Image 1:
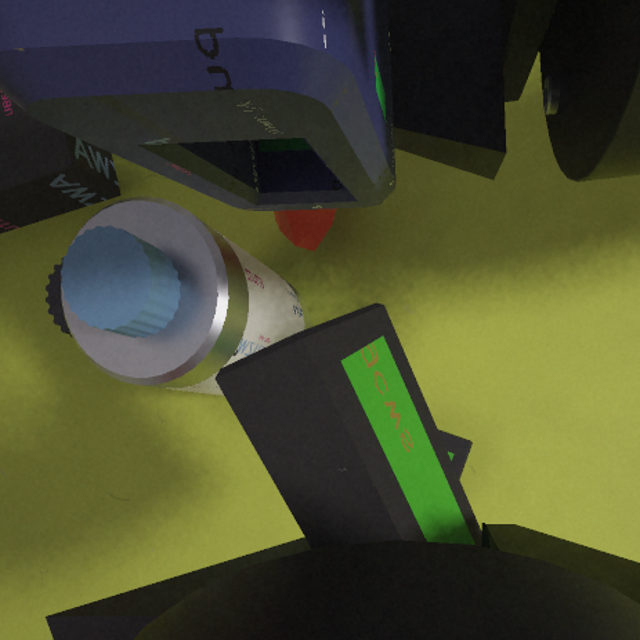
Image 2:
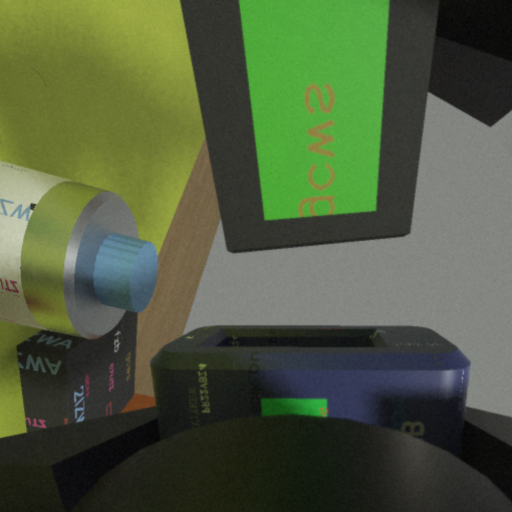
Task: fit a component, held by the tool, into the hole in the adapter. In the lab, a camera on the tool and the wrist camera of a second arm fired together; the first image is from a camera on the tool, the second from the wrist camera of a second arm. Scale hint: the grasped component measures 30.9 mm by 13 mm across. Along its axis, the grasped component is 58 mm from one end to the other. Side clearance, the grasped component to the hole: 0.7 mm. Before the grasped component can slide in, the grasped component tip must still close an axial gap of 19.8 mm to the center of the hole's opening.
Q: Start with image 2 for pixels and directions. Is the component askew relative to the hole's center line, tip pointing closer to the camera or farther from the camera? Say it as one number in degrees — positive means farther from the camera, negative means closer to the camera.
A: 21
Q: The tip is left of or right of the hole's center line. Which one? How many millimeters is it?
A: 4.0 mm right
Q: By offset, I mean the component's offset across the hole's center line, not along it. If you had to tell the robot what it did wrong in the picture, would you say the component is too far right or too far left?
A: I'd say it's too far right.
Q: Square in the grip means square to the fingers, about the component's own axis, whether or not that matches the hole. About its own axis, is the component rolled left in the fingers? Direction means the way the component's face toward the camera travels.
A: No
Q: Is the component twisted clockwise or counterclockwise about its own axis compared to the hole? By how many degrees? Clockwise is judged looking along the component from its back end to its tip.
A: 12 degrees counterclockwise
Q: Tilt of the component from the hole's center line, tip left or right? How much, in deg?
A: 2 degrees right
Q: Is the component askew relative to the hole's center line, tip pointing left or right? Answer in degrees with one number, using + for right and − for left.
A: 2
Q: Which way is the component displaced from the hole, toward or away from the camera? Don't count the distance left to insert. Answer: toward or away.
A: toward
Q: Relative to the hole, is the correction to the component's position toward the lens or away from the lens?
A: Away from the lens
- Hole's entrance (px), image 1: (274, 179)
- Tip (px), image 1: (310, 330)
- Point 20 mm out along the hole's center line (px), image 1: (291, 331)
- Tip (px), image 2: (314, 234)
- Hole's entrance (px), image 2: (295, 336)
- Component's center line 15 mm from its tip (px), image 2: (311, 136)
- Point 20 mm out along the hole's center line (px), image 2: (293, 234)
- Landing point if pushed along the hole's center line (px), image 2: (315, 341)
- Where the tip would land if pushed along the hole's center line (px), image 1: (293, 171)
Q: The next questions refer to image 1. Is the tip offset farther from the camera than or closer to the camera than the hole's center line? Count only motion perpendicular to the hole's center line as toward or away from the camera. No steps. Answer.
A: Closer
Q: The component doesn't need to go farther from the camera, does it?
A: Yes, it does.
